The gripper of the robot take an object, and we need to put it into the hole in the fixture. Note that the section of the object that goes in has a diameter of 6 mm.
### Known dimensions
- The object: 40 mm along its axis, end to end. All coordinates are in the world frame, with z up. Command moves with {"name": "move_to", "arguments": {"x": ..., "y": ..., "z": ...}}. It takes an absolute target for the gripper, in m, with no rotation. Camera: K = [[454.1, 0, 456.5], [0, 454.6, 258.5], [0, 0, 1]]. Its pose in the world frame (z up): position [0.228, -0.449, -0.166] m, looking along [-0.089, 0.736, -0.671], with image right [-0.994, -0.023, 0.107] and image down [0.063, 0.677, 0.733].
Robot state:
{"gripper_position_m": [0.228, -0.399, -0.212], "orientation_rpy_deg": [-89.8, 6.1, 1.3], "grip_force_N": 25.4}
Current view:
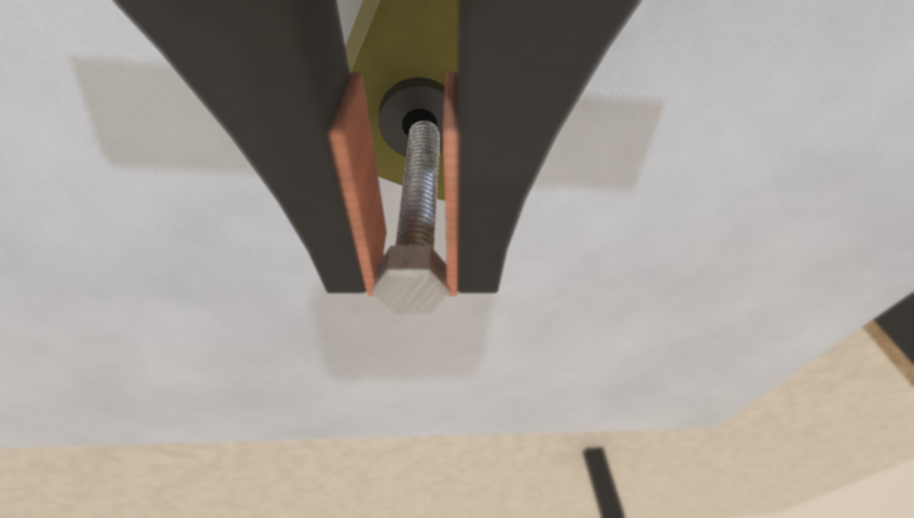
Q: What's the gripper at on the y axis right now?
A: -0.399 m
